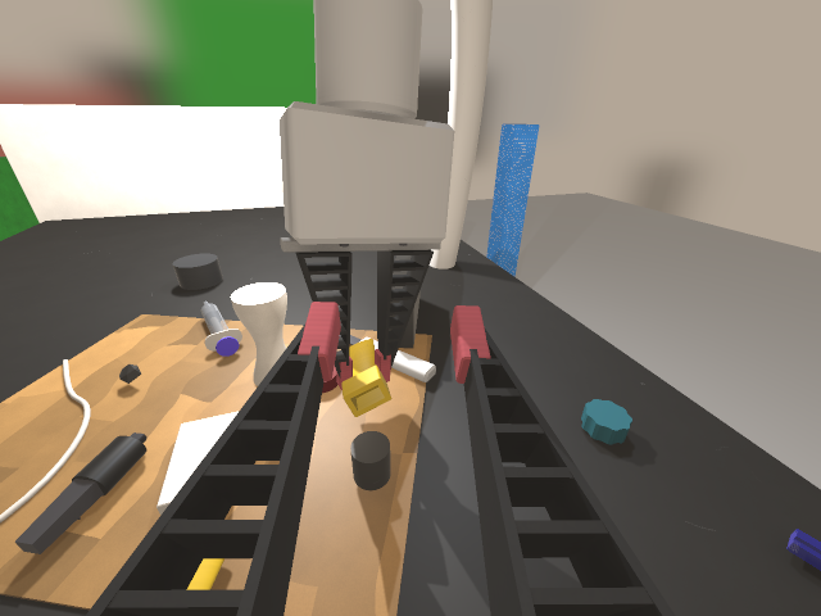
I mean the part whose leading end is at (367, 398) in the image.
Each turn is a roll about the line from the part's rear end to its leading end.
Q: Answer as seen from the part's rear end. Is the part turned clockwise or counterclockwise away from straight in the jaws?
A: Clockwise
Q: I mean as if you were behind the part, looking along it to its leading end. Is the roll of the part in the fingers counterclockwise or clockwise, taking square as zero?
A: Clockwise
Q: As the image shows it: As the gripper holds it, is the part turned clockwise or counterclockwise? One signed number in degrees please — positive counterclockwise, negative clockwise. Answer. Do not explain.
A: 27
